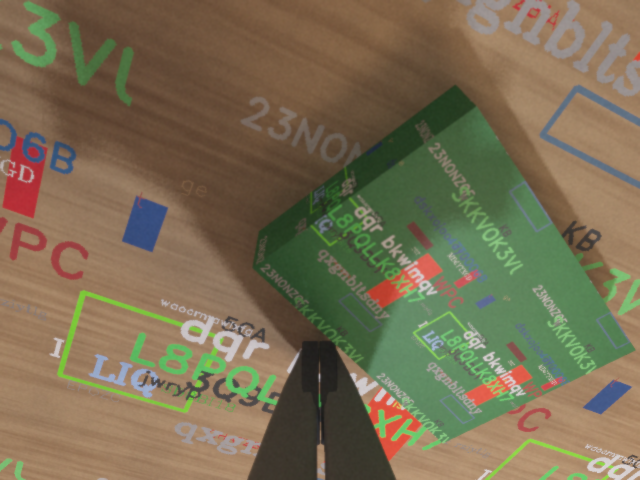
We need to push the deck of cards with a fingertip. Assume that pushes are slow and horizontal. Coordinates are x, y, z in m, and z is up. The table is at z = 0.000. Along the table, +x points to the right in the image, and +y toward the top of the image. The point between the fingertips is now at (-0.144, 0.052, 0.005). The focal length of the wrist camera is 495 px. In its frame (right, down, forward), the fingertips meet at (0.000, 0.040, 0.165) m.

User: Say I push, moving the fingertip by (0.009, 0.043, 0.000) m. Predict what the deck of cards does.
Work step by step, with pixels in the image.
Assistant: The push goes from (319, 360) to (349, 251).
In the image, it goes mostly up.
The center of mass is at (448, 291). Projected to the push's height, it's at (444, 282).
The push's line passes left of the center of mass.
Pushing up, left of the center of mass, turns it clockwise.
Answer: It slides, and turns clockwise by about 30° (seen from above).

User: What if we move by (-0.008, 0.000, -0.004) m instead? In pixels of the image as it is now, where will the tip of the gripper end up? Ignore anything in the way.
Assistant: (294, 352)

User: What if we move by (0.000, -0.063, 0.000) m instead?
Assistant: (319, 475)
